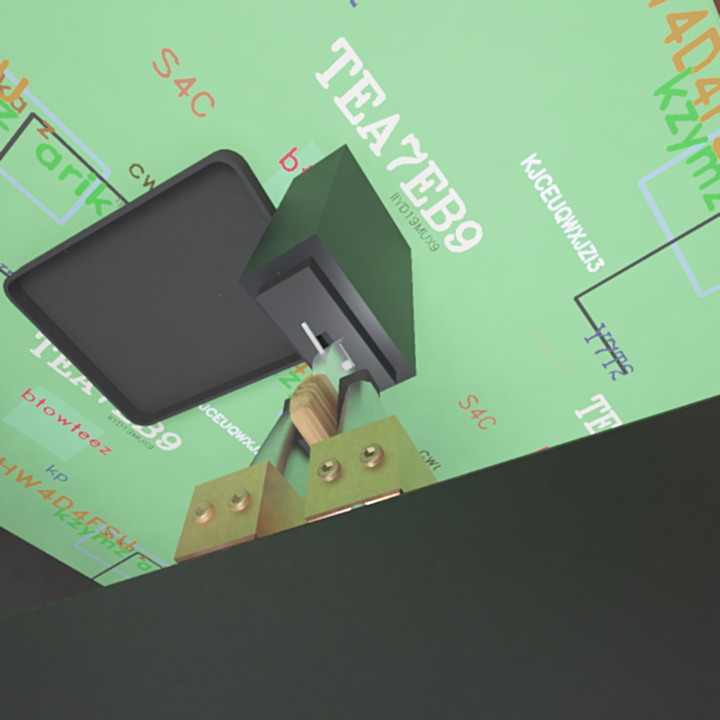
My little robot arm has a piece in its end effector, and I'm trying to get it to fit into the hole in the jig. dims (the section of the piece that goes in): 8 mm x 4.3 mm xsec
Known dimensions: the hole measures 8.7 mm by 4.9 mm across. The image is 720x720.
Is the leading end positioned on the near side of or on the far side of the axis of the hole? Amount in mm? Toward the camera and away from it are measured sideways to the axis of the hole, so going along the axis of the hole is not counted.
3.5 mm to the near side

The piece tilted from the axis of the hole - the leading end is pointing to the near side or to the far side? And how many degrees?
17° to the far side

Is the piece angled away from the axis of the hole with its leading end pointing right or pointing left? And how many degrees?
5° right

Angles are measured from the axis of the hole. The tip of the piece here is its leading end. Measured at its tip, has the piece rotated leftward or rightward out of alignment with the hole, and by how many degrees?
Rightward, 5°

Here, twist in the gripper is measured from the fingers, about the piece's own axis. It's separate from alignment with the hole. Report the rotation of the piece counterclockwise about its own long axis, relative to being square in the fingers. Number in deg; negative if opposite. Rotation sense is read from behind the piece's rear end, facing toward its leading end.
7

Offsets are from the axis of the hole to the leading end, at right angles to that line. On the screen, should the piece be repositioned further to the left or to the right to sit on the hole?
It should be repositioned further to the left.

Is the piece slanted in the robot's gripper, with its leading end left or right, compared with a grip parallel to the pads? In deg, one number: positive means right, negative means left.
-4

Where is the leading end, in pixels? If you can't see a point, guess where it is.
[345, 349]

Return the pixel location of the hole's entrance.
[327, 344]

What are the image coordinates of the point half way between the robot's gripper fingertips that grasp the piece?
[331, 394]

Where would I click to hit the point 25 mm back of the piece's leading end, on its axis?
[333, 376]

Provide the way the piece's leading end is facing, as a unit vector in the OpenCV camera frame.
[0.10, -0.30, 0.95]

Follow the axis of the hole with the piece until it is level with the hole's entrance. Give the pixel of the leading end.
[347, 338]

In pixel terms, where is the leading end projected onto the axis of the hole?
[325, 355]
